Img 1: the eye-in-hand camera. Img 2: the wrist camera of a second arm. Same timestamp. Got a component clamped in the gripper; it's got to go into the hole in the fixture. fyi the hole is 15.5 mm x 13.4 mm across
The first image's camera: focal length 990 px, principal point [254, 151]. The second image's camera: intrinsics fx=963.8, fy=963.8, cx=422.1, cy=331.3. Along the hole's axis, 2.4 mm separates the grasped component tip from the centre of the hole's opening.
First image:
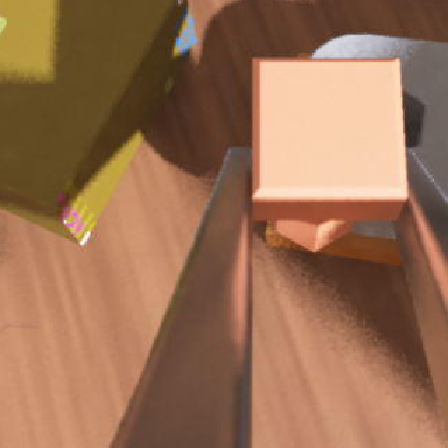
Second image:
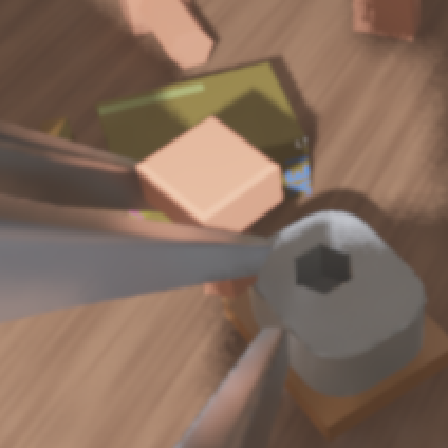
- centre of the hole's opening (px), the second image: [322, 268]
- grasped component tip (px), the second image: [228, 274]

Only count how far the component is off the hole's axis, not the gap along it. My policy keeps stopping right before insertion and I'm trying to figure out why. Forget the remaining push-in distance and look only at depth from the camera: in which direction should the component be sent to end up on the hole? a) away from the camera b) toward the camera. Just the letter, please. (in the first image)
a

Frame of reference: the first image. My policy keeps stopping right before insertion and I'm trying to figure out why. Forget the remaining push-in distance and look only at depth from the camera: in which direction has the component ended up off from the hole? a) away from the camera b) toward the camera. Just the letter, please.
b
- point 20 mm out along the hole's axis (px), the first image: [391, 67]
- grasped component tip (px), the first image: [312, 210]

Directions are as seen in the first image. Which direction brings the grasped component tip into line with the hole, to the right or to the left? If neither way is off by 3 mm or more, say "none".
right

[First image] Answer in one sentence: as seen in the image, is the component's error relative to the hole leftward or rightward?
Its error is leftward.
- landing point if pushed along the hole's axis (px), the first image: [312, 215]

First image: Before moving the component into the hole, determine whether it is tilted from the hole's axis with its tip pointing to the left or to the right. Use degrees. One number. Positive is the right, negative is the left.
-4
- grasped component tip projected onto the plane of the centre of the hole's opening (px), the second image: [229, 281]

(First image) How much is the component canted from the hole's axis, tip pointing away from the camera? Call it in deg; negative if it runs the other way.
1

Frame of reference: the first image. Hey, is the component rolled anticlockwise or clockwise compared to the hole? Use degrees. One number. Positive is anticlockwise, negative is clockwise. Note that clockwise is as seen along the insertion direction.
10

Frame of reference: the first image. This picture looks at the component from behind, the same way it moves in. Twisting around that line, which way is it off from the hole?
Counterclockwise.
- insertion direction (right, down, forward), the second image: [-0.03, 0.58, 0.81]
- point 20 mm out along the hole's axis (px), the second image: [317, 211]
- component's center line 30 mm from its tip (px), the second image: [212, 191]
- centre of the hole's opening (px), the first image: [384, 118]
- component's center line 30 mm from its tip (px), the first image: [324, 146]
